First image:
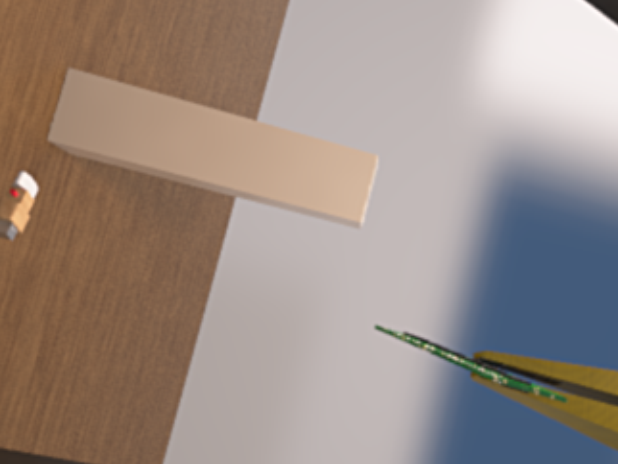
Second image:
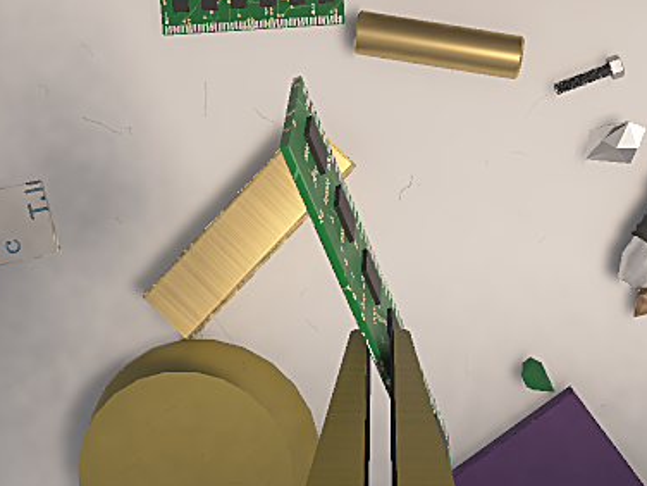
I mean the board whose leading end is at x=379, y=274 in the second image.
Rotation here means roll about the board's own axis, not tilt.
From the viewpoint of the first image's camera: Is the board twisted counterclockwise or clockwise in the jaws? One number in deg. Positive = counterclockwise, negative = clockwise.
-20
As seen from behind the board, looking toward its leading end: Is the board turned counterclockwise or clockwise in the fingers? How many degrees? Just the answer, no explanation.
20 degrees counterclockwise
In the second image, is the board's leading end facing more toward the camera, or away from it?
away
